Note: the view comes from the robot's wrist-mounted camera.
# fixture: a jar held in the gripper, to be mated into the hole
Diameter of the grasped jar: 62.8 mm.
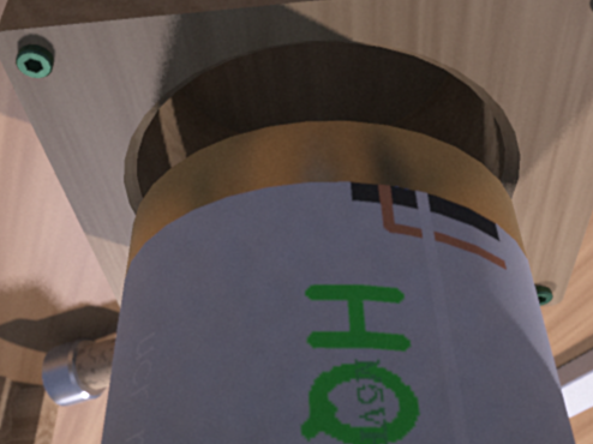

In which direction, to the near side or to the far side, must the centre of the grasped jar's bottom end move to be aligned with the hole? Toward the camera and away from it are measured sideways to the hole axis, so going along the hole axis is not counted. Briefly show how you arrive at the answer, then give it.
Leading end at (319, 240), hole at (317, 191)
Gap along the axis ≈ 9.6 mm
Pushed straight in, it lands at (317, 196)
Its miss has a component of 5.1 px to the far side
Scale that way ≈ 3.58 px/mm
Offset = 5.1 / 3.58 = 1.4 mm
Answer: Near side
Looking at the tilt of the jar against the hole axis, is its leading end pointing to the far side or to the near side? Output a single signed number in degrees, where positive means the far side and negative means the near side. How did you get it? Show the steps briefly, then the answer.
Leading end at (319, 240)
30 mm back along its center line: (328, 414)
If it were straight, that would be at (328, 413)
The difference has a component of 1.4 px to the far side
At about 2.92 px/mm, that's 1.4 / 2.92 = 0.5 mm
Its back end leans asin(0.5 / 30) = 1° that way, so its leading end points to the near side
Answer: -1
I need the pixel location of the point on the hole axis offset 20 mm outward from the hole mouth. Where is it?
(322, 289)
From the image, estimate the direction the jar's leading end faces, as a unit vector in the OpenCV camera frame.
[0.03, -0.76, 0.65]
